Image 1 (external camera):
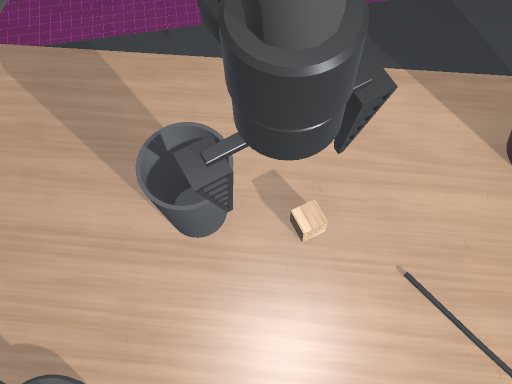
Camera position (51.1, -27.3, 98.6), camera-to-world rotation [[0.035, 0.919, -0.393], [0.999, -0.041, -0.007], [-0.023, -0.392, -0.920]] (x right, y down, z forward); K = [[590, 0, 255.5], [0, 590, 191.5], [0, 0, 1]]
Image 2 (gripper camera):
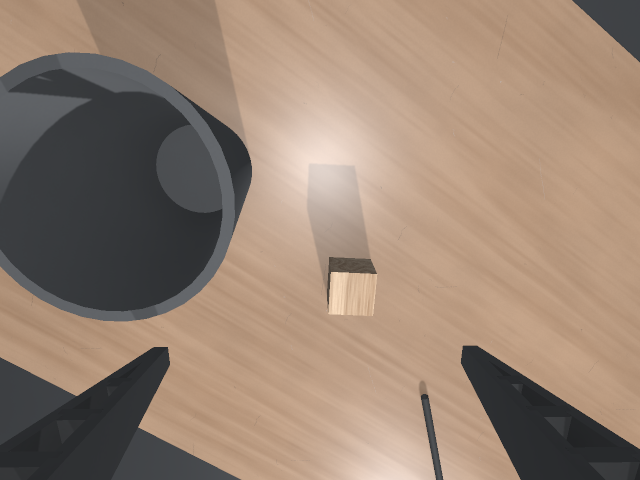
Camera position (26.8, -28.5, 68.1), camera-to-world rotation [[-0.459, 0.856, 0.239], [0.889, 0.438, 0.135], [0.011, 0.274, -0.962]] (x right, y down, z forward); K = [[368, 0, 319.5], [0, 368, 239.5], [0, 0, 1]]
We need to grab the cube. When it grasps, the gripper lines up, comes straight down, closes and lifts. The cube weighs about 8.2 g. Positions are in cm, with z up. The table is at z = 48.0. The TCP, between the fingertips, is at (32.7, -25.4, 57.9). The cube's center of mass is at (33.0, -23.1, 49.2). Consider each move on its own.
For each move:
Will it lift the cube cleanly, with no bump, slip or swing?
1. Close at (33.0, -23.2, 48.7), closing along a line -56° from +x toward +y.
Yes.
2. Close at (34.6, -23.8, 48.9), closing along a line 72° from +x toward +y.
No.
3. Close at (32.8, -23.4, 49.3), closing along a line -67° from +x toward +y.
Yes.
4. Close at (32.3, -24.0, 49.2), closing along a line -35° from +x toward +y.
No.
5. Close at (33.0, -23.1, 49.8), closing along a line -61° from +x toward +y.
Yes.
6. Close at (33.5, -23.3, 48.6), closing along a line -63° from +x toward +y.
Yes.
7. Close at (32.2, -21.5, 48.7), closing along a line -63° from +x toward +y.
Yes.
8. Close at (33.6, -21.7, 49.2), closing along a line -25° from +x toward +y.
No.
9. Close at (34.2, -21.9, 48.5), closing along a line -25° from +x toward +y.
No.
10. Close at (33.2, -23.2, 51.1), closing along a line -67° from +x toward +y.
No.
